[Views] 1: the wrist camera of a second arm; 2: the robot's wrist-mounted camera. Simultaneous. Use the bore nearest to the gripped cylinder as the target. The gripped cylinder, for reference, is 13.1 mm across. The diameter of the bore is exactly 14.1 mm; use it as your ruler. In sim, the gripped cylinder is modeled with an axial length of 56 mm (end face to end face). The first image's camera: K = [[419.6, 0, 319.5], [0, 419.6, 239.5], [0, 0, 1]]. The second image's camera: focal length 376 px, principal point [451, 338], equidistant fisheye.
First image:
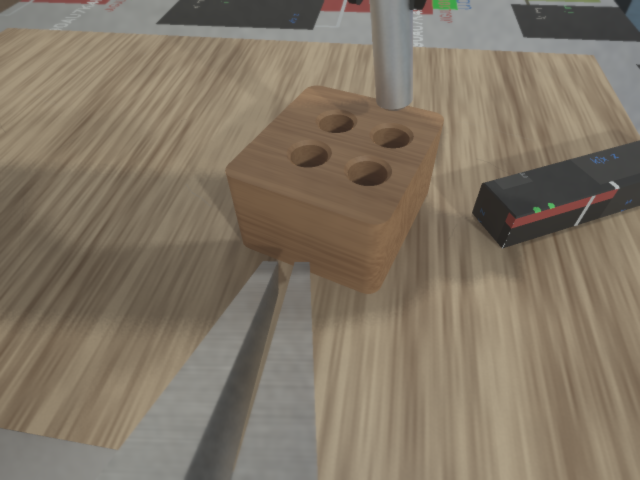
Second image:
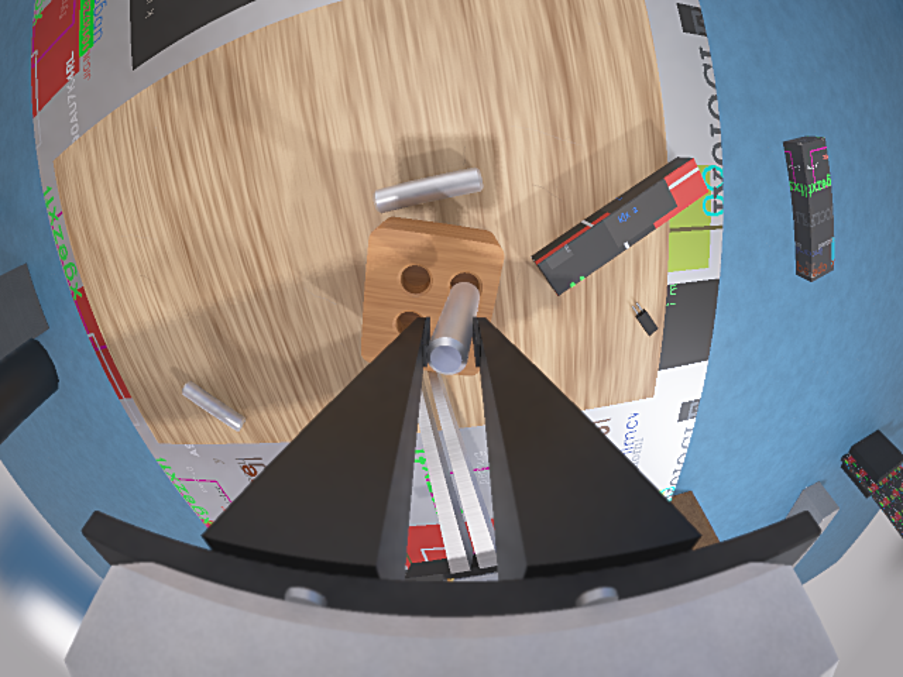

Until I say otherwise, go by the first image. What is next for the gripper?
Swing the gripped cylinder's tail end 8° to the right, pivoting on its tip. Move the gripped cylinder 0.9 mm toward the viewer. Then slide it straight in.
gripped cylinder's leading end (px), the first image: [394, 104]
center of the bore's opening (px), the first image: [391, 135]
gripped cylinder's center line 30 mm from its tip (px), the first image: [391, 16]
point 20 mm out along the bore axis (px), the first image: [397, 86]
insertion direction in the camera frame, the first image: [0.03, 0.66, 0.75]
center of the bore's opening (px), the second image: [464, 287]
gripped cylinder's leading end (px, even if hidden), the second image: [464, 295]
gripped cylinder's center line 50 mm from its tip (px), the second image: [448, 349]
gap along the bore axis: 12.6 mm
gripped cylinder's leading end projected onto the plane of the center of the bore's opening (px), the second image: [464, 286]
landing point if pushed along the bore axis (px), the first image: [391, 133]
